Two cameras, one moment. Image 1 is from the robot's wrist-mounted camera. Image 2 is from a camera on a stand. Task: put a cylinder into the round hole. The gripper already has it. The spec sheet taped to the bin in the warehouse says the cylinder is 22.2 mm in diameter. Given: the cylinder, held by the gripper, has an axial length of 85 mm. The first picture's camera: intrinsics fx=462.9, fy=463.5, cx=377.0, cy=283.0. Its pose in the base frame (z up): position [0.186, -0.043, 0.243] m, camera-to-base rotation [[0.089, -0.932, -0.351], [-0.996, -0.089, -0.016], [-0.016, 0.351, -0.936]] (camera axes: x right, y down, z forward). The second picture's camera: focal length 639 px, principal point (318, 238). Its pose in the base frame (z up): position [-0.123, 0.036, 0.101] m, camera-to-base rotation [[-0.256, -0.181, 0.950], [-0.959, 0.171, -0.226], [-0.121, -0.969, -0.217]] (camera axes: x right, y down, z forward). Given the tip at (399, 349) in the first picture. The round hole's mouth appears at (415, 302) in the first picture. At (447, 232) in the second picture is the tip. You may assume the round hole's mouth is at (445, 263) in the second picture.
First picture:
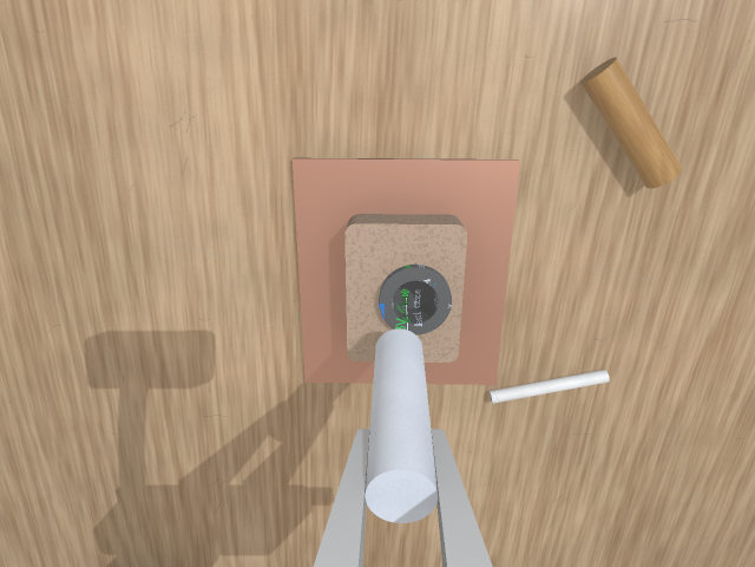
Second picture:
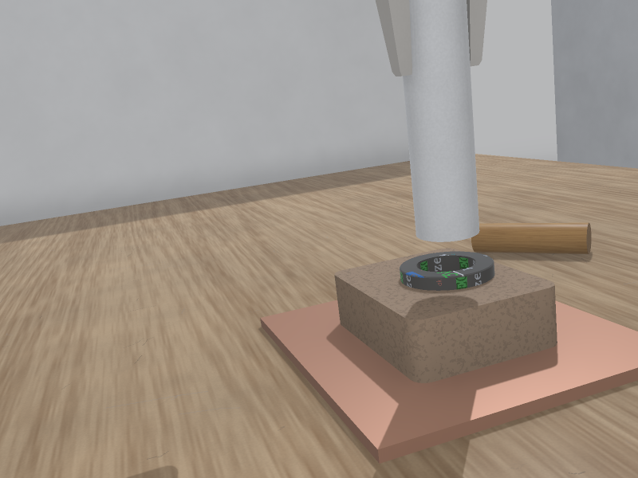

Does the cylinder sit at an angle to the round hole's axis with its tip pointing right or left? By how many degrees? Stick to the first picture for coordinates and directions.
right, 1°

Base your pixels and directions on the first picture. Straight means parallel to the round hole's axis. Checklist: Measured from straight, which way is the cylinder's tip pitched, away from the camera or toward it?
The tip is pitched 3° toward the camera.

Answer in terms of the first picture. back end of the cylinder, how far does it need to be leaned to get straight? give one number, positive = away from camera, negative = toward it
-3°

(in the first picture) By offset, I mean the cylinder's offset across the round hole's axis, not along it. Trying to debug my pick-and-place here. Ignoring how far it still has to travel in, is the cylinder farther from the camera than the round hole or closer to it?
Farther

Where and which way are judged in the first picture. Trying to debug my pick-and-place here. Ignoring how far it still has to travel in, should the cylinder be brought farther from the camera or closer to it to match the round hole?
Closer
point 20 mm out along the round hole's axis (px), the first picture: (417, 319)
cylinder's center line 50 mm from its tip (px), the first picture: (400, 419)
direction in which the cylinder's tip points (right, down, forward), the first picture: [0.03, -0.40, 0.92]
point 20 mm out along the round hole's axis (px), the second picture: (441, 213)
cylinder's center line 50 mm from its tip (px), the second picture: (437, 89)
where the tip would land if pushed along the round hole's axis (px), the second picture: (451, 277)
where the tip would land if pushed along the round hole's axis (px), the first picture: (398, 333)
